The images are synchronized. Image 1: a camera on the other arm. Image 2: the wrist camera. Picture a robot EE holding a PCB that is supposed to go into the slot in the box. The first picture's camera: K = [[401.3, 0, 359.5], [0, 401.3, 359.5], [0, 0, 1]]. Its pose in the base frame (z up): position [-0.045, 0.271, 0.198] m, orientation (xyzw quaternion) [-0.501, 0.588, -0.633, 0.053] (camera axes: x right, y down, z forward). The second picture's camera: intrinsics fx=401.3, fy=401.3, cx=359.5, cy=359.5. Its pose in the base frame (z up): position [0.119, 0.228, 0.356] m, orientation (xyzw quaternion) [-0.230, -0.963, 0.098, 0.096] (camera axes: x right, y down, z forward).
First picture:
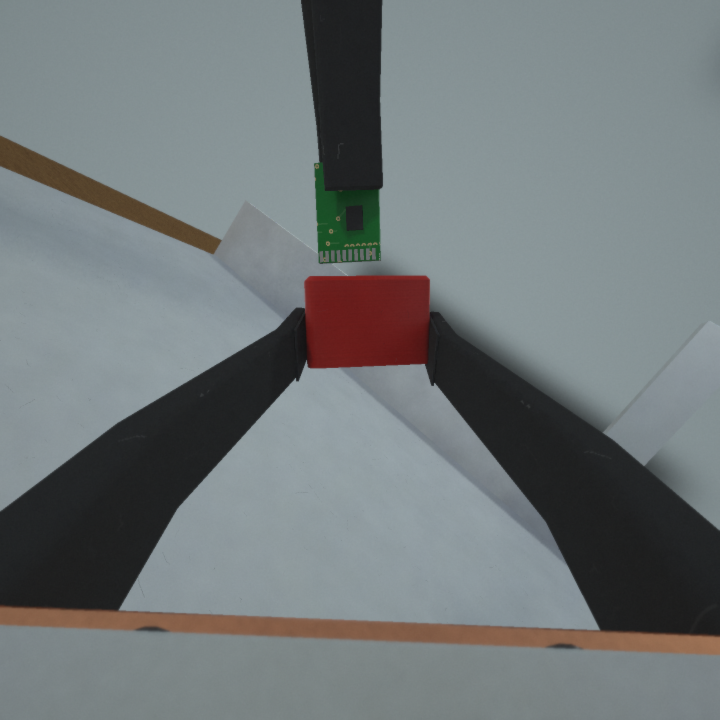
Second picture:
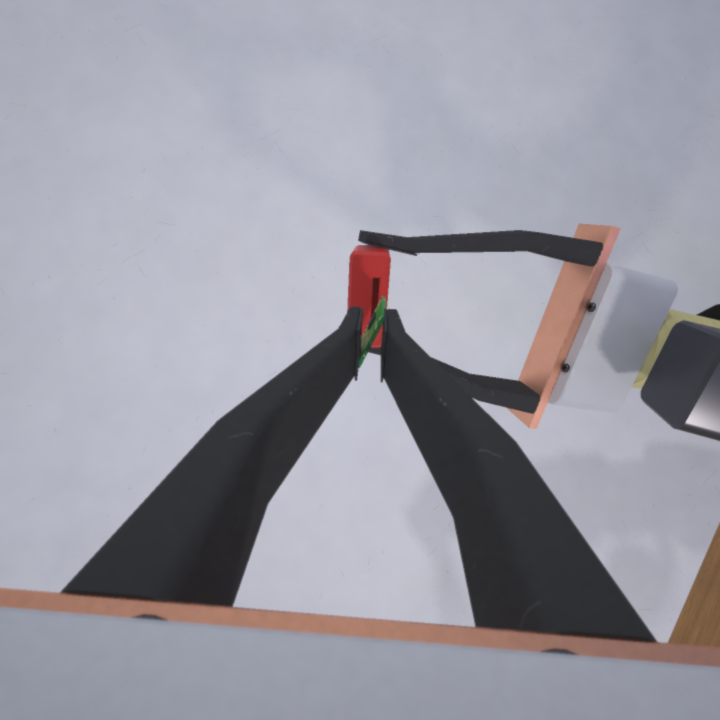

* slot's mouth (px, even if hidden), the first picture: (365, 276)
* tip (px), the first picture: (349, 262)
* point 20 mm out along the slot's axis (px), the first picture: (364, 214)
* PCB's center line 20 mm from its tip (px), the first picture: (347, 199)
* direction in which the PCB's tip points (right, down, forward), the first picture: [0.03, 0.99, 0.16]
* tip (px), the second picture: (372, 318)
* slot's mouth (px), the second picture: (374, 304)
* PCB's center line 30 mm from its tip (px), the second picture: (370, 341)
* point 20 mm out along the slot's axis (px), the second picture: (374, 315)
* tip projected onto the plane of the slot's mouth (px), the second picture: (373, 315)
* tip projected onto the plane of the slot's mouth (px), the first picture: (349, 276)
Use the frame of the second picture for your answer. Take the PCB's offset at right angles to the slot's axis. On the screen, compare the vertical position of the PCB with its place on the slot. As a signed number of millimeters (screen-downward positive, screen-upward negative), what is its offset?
+5.1 mm
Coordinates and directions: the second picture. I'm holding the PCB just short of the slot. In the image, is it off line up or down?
down
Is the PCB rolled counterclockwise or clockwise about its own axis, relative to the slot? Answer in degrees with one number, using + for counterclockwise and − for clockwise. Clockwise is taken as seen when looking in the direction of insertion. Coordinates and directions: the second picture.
-22
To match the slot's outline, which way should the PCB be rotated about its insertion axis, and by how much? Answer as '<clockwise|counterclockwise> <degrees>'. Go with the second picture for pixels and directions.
counterclockwise 22
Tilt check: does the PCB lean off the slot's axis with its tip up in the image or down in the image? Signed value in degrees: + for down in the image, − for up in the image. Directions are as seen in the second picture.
-1
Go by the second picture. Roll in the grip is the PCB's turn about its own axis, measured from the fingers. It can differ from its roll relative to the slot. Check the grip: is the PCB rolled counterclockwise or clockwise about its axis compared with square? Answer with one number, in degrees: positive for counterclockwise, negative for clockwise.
-22
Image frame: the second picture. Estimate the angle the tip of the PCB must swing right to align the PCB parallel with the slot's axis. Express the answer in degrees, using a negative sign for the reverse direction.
-1
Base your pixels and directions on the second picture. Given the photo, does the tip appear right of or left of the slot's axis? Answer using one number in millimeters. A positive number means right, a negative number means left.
-0.6
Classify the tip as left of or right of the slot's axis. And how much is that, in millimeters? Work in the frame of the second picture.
left, 0.6 mm
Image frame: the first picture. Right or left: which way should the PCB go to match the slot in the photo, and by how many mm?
Right, 5.2 mm
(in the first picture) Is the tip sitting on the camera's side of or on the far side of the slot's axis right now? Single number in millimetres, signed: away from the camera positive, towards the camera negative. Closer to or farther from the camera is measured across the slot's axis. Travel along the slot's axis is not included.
-0.4
